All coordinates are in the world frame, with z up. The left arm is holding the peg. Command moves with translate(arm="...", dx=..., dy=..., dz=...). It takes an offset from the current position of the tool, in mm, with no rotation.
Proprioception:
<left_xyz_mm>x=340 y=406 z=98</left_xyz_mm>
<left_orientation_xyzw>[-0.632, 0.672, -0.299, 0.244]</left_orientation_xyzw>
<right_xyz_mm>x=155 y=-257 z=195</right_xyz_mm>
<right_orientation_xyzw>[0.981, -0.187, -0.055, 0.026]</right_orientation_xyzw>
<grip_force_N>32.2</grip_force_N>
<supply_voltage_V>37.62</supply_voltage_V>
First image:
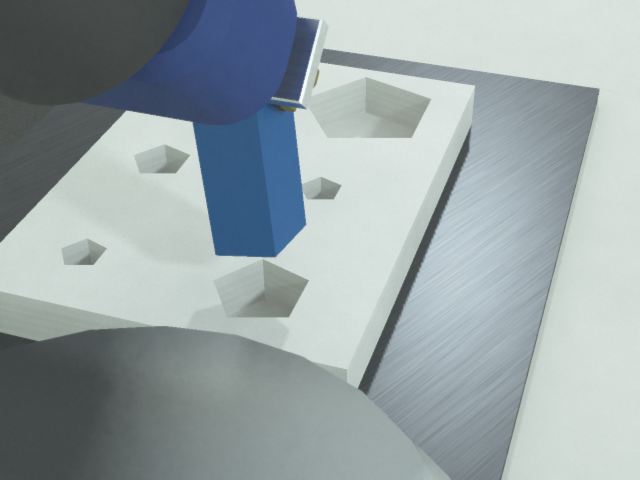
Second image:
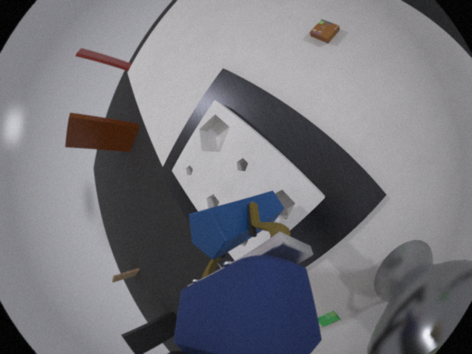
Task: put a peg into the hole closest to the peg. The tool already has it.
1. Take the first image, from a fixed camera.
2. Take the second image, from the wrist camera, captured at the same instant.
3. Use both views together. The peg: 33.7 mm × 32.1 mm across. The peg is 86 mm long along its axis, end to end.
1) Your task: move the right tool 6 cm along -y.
translate(arm="right", dx=0, dy=-60, dz=0)

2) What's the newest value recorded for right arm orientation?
[0.981, -0.187, -0.055, 0.026]
